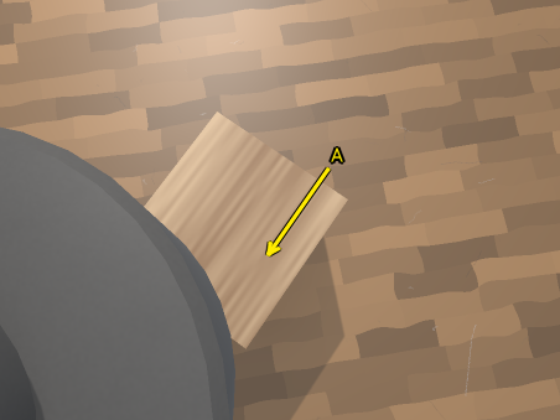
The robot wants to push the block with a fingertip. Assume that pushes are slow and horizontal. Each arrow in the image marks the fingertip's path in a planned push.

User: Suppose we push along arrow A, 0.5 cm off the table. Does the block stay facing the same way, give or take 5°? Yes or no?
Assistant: No

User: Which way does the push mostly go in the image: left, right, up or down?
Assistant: down
